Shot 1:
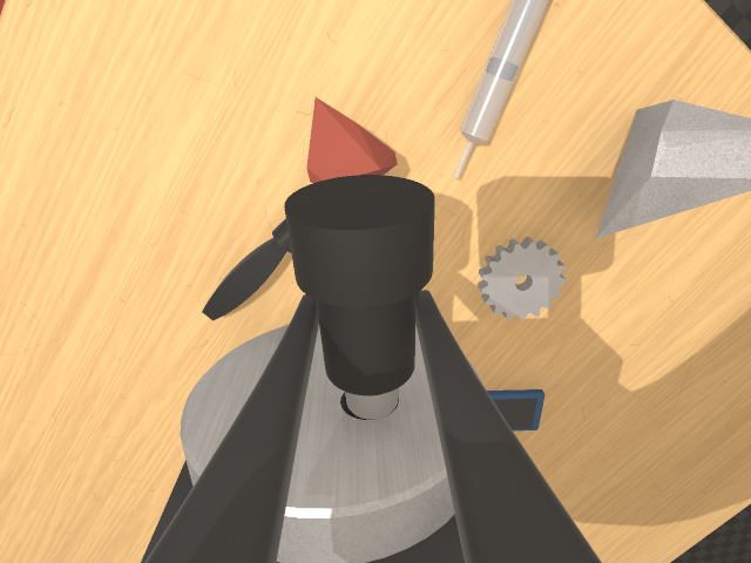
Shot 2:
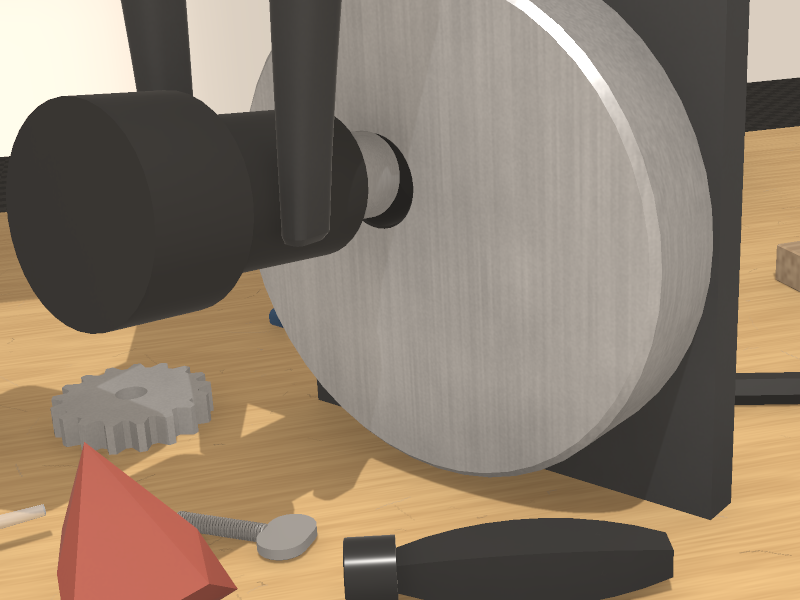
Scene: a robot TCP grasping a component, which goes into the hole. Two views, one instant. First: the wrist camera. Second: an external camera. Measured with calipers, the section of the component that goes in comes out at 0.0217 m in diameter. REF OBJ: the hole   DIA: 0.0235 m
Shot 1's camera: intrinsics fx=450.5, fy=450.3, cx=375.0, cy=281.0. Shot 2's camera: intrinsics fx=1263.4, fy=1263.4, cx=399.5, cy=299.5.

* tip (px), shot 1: (372, 400)
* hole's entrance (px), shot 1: (369, 399)
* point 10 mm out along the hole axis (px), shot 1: (368, 380)
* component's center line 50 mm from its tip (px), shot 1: (366, 300)
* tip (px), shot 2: (367, 173)
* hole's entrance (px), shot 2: (375, 181)
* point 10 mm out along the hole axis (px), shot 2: (348, 190)
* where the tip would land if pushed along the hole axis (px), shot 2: (371, 172)
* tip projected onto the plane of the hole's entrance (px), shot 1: (372, 403)

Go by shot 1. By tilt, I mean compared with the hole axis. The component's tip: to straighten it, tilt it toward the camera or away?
Toward, by 7.0°.

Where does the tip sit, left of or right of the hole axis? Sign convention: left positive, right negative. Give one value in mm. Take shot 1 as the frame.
-1.2

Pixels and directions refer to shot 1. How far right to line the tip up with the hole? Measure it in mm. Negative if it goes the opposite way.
-1.2

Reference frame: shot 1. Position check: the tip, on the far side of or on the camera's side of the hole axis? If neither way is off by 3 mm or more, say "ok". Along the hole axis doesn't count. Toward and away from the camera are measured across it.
ok

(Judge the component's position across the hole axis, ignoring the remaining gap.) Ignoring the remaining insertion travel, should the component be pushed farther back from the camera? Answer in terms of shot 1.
Yes.

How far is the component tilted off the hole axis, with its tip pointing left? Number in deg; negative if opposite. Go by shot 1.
-1.1
